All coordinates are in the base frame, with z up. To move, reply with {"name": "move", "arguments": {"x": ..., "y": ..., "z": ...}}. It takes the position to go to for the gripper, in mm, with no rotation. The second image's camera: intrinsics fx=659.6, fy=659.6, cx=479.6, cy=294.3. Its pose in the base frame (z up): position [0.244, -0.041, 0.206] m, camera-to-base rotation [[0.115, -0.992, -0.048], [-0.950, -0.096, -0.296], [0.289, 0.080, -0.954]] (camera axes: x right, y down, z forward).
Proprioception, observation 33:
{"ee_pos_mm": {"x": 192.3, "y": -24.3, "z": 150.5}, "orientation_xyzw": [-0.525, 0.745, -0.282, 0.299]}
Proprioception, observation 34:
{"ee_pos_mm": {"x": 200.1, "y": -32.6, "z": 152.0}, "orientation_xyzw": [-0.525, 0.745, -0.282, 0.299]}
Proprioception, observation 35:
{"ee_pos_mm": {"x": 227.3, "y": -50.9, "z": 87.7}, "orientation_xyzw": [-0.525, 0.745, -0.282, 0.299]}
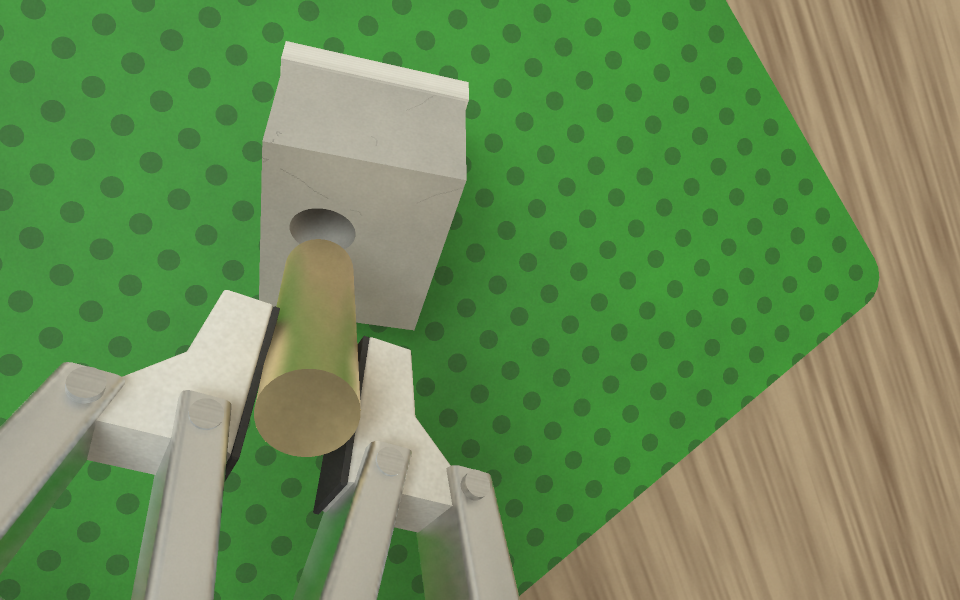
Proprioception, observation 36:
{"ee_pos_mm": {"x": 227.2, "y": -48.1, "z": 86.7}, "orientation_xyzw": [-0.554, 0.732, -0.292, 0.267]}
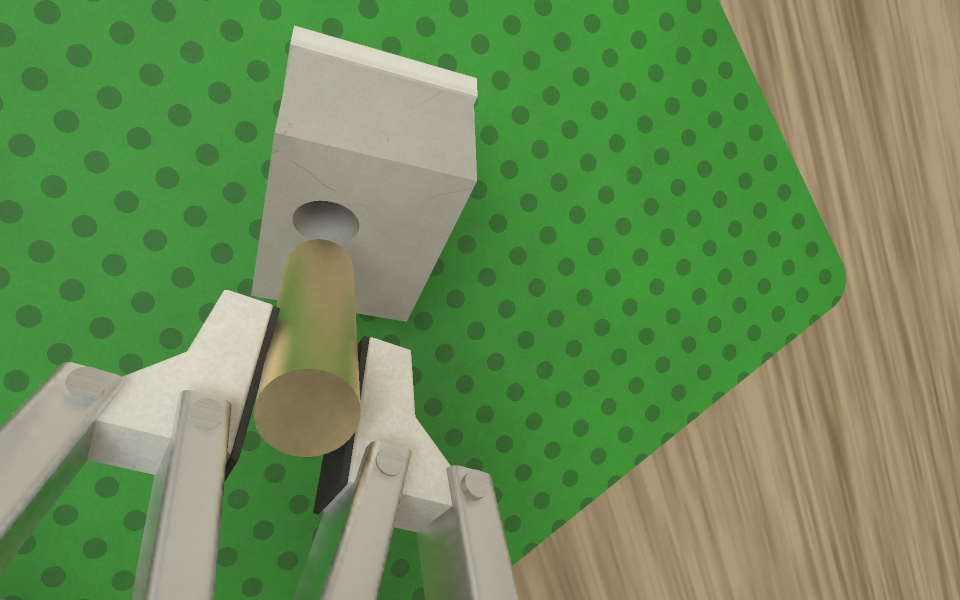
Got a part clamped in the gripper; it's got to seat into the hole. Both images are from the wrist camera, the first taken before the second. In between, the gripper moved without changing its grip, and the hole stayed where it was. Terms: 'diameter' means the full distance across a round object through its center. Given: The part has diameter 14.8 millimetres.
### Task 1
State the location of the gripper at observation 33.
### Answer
{"x": 192.3, "y": -24.3, "z": 150.5}
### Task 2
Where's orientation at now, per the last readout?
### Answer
[-0.554, 0.732, -0.292, 0.267]
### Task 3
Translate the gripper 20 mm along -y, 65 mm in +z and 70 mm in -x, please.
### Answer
{"name": "move", "arguments": {"x": 157.2, "y": -68.1, "z": 151.7}}
